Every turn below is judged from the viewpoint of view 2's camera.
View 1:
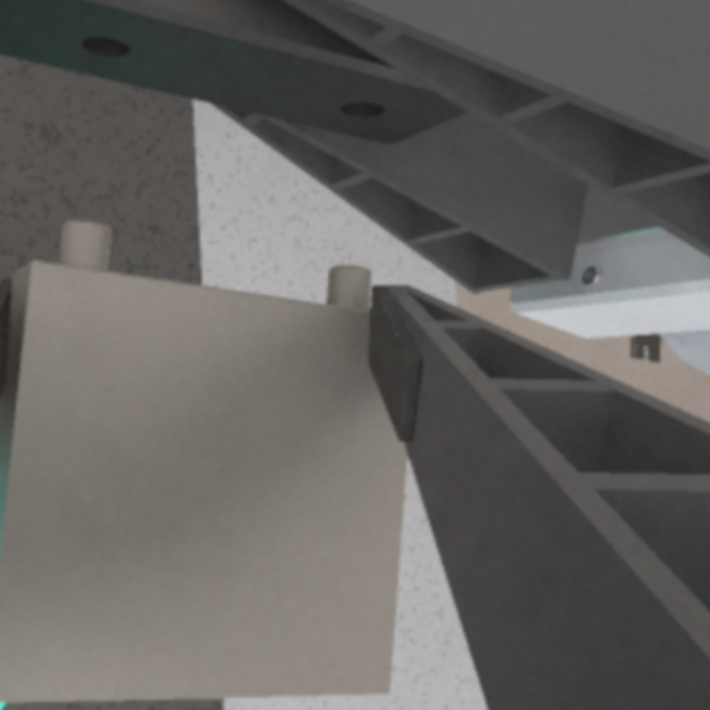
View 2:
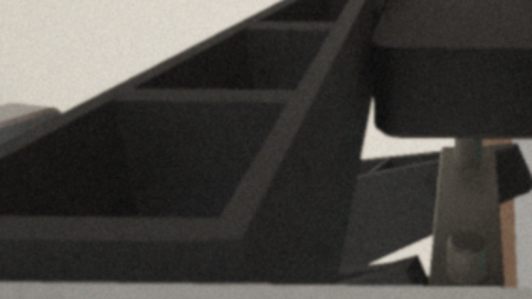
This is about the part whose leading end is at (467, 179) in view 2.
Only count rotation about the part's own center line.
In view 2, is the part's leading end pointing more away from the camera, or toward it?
toward
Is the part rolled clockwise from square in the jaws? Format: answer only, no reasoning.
no
